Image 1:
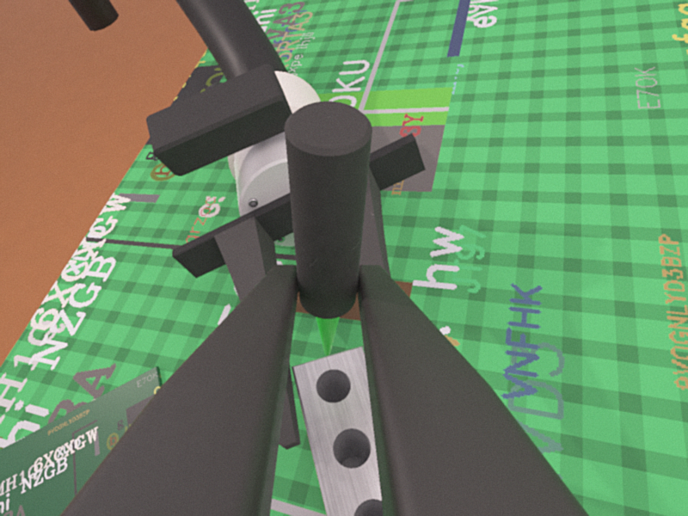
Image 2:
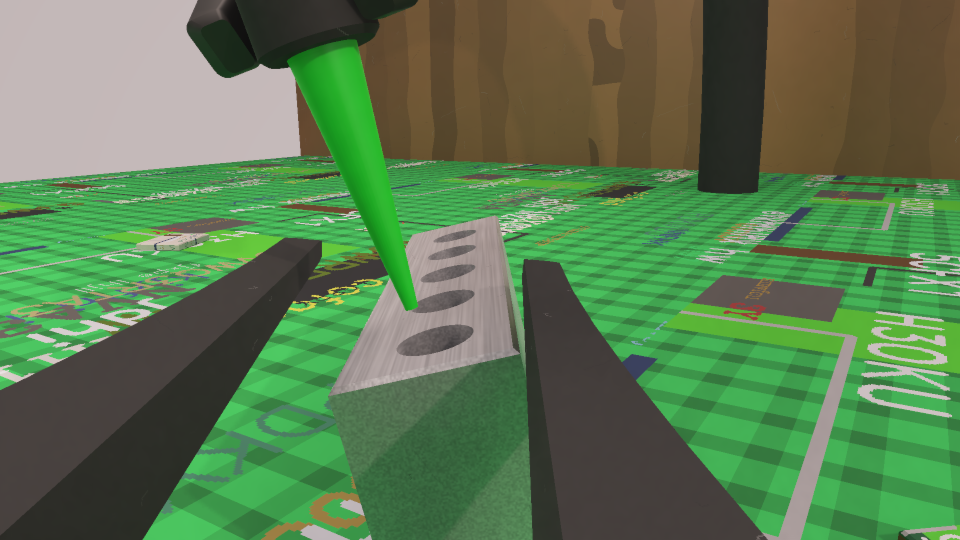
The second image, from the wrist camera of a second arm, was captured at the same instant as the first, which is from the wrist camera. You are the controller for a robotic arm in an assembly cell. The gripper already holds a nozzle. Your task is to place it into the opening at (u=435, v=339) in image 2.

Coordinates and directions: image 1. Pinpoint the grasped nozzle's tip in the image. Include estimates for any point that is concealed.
(327, 353)

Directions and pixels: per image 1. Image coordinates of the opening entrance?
(333, 385)

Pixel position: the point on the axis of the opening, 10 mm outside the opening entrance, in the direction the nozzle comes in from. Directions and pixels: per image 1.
(331, 375)

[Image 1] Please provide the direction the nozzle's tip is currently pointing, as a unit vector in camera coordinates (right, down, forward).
[-0.03, 0.61, 0.79]

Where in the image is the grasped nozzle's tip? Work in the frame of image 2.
(411, 308)

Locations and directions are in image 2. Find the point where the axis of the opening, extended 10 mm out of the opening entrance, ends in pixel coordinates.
(420, 283)

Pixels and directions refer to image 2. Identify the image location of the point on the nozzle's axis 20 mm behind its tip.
(367, 182)

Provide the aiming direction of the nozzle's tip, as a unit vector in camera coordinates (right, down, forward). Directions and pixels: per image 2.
[0.30, 0.93, 0.21]

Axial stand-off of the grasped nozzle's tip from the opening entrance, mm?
8.7 mm

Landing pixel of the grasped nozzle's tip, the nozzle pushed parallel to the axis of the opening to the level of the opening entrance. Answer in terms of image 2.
(425, 360)

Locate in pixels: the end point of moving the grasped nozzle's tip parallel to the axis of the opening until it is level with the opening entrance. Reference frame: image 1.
(329, 363)

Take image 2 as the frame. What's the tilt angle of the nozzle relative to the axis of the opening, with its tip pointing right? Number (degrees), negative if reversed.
4

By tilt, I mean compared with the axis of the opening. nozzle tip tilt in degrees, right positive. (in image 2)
4

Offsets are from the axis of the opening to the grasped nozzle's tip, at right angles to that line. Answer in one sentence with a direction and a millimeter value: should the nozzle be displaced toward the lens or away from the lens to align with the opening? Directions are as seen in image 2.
It should be displaced 9.1 mm away from the lens.

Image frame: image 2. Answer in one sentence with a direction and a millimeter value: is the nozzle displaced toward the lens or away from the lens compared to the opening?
It is displaced 9.1 mm toward the lens.

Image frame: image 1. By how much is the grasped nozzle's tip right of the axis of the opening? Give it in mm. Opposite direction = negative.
-0.3
